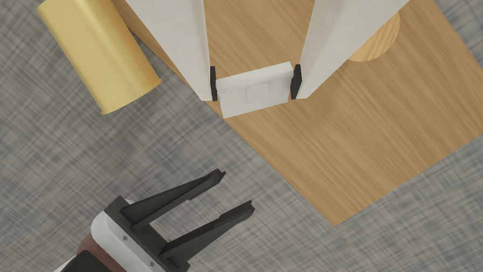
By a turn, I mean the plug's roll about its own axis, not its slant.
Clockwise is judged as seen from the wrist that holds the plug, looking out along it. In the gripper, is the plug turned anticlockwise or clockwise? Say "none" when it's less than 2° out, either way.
Anticlockwise
